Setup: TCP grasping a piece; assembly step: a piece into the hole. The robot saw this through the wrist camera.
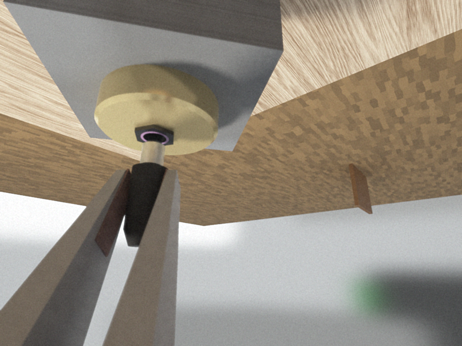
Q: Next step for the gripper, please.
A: It's lined up and straight, so push it straight in.
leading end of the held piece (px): (154, 143)
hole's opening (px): (154, 138)
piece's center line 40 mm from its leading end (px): (144, 223)
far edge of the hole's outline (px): (154, 143)
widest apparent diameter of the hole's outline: 24 px
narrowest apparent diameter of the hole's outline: 10 px
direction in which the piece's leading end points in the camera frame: [0.01, -0.94, 0.34]
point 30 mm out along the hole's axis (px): (147, 196)
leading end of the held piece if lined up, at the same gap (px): (154, 143)
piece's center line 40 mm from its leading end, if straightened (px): (144, 223)
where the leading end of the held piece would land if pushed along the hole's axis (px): (154, 138)
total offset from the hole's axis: 0.1 mm
